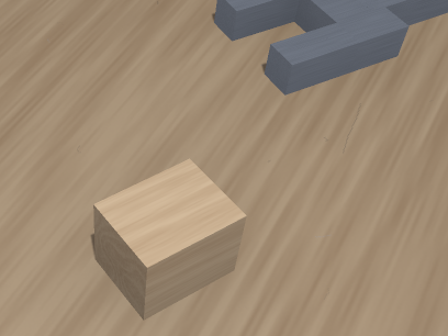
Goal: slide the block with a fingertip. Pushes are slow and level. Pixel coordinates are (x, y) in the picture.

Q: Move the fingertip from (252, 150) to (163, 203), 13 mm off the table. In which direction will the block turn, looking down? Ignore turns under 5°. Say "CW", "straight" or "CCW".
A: CCW
